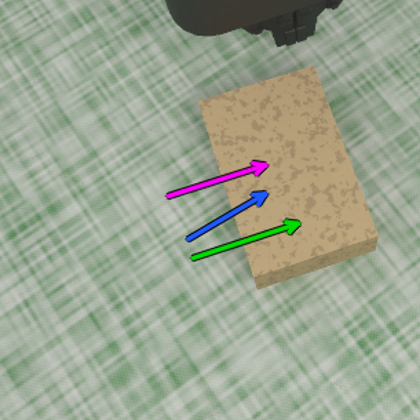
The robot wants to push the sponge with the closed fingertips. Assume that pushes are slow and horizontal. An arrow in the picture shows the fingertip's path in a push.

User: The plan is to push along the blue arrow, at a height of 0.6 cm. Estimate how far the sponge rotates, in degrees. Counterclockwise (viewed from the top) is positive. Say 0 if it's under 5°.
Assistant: 0

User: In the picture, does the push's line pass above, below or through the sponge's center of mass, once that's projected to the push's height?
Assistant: Through it

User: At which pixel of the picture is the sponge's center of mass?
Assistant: (286, 175)

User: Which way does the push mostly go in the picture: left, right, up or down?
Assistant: right
